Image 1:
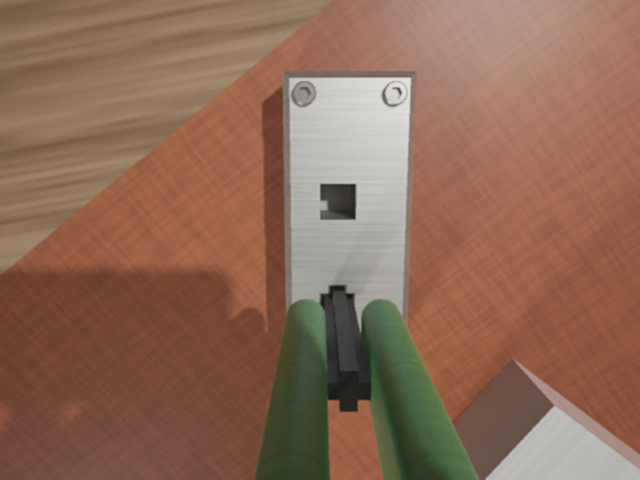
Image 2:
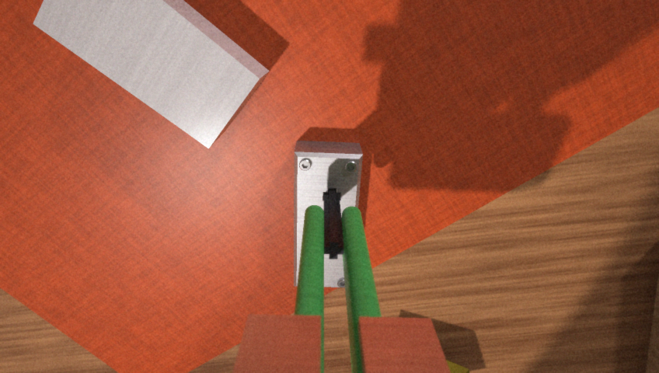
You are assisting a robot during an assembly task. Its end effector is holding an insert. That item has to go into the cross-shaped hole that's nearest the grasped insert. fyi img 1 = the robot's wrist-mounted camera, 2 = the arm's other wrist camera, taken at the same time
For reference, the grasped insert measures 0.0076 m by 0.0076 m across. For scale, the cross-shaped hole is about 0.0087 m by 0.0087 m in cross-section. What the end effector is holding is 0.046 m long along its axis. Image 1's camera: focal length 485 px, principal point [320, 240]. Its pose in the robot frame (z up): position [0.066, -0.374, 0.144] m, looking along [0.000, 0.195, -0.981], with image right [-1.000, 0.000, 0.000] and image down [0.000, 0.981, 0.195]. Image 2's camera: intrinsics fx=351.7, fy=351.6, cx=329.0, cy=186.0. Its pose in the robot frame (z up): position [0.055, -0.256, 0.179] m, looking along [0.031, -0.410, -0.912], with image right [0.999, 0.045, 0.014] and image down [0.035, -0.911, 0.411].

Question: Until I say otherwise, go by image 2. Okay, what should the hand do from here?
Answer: It's lined up and straight, so push it straight in.
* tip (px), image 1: [338, 304]
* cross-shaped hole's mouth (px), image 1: [337, 301]
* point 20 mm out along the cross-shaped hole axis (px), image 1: [340, 330]
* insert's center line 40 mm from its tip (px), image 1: [347, 376]
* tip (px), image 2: [331, 197]
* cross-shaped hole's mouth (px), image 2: [332, 196]
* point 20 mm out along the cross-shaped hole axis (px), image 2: [332, 215]
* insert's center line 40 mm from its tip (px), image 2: [333, 242]
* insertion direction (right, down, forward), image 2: [-0.01, -0.41, 0.91]
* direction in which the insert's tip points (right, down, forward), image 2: [-0.01, -0.41, 0.91]
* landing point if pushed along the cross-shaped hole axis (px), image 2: [331, 196]
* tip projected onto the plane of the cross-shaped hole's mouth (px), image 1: [338, 302]
